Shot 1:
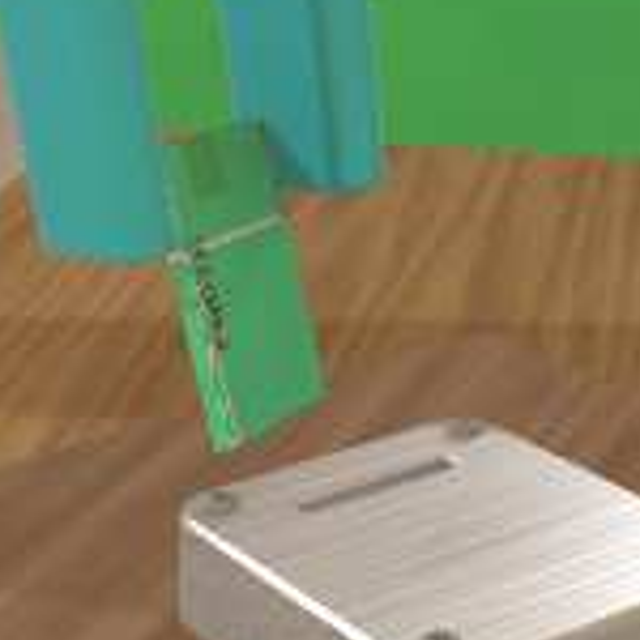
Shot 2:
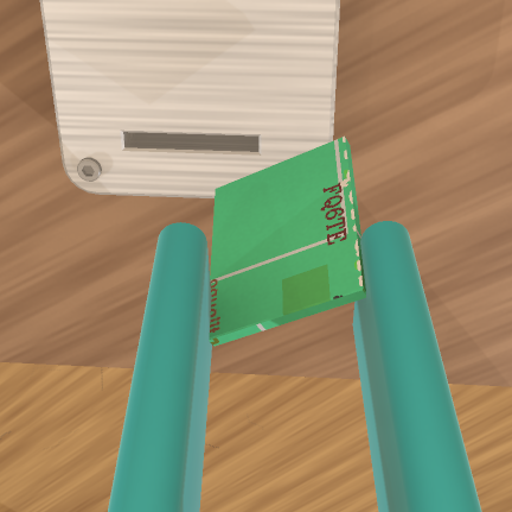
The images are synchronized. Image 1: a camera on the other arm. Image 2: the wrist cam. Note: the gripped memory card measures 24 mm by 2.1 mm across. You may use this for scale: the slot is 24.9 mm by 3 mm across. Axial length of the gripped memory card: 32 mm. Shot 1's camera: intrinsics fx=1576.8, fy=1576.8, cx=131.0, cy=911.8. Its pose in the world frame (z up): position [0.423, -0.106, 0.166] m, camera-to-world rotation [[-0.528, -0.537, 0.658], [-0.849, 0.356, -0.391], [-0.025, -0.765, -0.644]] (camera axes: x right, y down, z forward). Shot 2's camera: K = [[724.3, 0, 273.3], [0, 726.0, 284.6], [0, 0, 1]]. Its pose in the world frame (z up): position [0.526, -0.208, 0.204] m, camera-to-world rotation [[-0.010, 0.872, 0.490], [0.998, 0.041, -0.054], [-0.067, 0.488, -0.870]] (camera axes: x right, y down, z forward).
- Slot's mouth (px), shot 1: (378, 482)
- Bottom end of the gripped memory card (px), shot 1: (273, 423)
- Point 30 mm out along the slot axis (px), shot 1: (397, 238)
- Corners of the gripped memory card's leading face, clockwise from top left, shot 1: (216, 453), (311, 398), (326, 395), (232, 451)
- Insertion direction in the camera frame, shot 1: [0.02, 0.76, 0.64]
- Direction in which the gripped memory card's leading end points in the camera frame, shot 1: [0.27, 0.87, 0.41]
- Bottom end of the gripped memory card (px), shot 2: (280, 166)
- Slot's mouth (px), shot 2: (190, 142)
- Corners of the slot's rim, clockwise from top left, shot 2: (122, 132), (258, 136), (258, 152), (124, 148)
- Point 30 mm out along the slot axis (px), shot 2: (156, 208)
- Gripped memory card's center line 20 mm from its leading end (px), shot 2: (283, 255)
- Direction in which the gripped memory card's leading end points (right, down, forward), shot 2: [-0.01, -0.76, 0.65]
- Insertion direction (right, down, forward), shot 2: [0.07, -0.49, 0.87]
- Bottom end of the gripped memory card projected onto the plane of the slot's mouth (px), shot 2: (284, 143)
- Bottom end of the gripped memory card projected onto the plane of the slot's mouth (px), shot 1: (270, 518)
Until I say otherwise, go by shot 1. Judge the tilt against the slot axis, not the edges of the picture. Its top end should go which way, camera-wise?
Toward the camera.
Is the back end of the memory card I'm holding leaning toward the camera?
No.
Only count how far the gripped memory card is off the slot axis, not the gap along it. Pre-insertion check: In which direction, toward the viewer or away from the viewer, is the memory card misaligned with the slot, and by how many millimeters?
Toward the viewer, 11.1 mm
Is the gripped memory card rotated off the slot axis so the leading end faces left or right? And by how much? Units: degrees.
16° right
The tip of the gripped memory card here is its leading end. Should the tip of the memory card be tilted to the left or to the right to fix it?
The tip should be tilted to the left.
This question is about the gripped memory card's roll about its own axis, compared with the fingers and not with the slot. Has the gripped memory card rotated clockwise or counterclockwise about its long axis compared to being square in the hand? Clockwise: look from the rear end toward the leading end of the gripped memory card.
Counterclockwise
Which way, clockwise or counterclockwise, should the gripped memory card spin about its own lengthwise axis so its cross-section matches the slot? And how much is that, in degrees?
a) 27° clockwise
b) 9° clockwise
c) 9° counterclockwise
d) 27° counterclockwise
a
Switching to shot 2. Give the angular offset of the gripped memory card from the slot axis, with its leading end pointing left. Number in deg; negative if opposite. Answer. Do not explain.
11
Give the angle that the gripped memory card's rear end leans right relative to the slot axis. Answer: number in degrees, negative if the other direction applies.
11
